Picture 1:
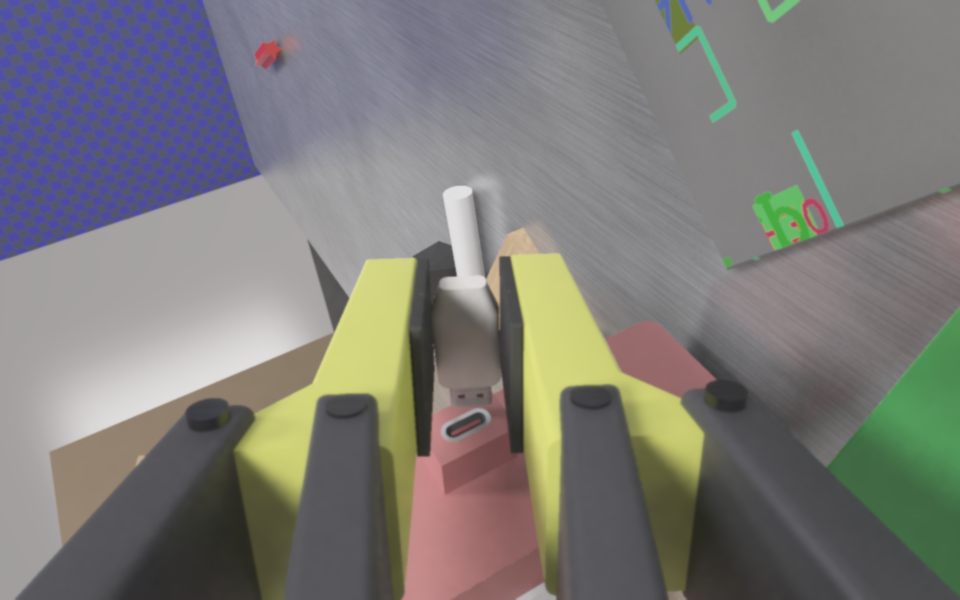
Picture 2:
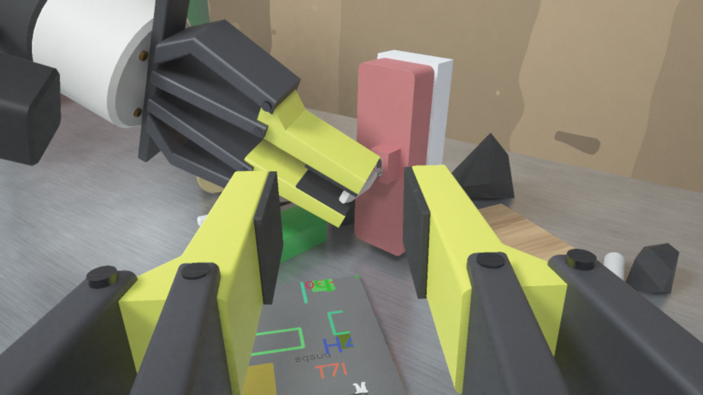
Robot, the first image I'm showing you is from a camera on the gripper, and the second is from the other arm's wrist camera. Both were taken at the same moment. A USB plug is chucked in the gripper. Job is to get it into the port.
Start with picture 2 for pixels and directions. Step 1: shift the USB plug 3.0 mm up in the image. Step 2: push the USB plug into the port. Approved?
Not yet. Swing the USB plug's tail end 6° up in the image and 4° away from the camera, pivoting on its tip. Turn it 28° counterclockwise, as seen from its tail end. Then make that move, and slide it straight in.
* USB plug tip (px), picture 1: (471, 402)
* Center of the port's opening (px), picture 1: (465, 424)
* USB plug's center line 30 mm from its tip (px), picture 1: (462, 285)
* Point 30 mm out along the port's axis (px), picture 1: (460, 325)
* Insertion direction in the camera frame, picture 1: [0.02, 0.69, 0.72]
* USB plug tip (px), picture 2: (377, 173)
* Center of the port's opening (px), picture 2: (378, 166)
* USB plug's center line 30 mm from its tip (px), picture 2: (345, 196)
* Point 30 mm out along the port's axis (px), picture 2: (341, 184)
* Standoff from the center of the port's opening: 3.7 mm
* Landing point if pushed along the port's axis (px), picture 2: (381, 171)
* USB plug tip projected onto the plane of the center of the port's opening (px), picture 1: (472, 413)

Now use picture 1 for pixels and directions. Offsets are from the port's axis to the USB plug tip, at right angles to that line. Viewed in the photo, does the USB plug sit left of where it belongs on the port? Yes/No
No

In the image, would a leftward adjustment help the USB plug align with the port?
Yes
